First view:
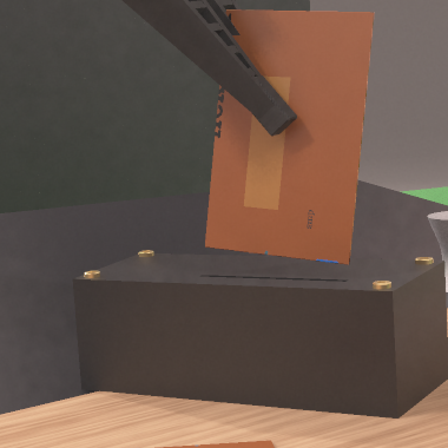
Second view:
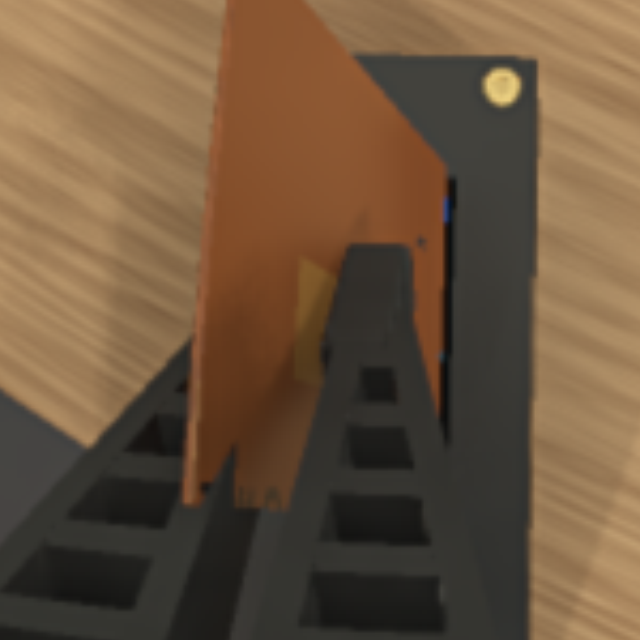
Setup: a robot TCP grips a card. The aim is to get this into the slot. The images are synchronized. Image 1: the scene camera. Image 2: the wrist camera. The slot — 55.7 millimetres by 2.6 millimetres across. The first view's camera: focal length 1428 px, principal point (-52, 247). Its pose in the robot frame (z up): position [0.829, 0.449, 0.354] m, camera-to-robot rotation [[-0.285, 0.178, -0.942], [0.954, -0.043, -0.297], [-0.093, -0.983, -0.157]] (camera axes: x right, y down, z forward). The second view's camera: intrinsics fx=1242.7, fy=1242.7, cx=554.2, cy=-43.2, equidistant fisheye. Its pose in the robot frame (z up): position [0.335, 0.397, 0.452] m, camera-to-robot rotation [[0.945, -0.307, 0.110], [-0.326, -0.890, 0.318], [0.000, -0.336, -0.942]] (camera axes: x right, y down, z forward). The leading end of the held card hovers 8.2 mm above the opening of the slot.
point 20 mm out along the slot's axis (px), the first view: (268, 222)
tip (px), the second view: (438, 336)
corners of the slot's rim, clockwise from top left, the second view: (440, 177), (456, 178), (447, 521), (431, 521)
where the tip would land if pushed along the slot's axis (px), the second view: (443, 338)

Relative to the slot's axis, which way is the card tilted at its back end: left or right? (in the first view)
right

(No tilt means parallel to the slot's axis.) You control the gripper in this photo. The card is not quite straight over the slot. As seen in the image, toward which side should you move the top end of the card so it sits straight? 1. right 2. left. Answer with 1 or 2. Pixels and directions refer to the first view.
2
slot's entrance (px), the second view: (443, 349)

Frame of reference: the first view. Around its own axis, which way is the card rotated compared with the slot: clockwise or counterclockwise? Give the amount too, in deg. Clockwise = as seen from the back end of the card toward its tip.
counterclockwise, 1°
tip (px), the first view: (274, 255)
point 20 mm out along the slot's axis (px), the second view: (430, 345)
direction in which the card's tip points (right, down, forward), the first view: [-0.07, 0.99, 0.09]

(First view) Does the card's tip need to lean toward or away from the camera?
It needs to lean away from the camera.

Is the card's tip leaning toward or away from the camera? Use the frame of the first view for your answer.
It's leaning toward the camera.
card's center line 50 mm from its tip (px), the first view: (288, 114)
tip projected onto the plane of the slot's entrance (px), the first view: (276, 278)
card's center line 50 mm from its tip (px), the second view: (335, 276)
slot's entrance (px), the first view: (271, 278)
